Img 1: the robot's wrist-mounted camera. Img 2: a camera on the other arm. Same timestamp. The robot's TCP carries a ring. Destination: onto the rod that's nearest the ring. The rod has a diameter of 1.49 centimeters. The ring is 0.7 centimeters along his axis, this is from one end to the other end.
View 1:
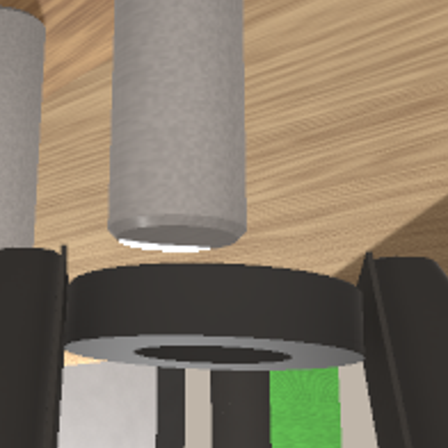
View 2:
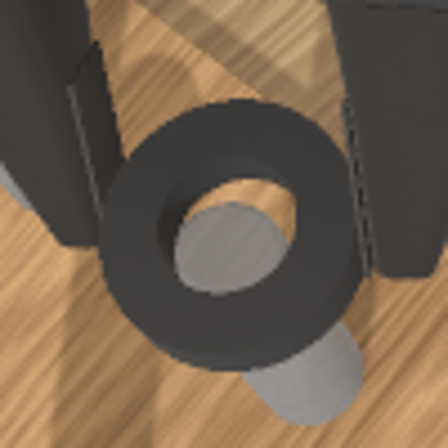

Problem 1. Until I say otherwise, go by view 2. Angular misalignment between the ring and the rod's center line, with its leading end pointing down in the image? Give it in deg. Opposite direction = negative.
0
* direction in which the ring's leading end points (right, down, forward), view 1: [0.04, -0.94, 0.35]
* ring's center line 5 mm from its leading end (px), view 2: (230, 229)

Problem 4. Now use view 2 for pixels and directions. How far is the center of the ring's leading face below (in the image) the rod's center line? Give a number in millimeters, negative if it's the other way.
0.5
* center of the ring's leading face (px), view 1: (213, 290)
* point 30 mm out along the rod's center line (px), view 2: (147, 156)
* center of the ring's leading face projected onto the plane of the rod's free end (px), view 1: (213, 240)
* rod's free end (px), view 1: (177, 239)
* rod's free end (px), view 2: (223, 258)
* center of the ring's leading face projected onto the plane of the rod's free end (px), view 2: (254, 262)
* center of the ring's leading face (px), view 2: (242, 245)
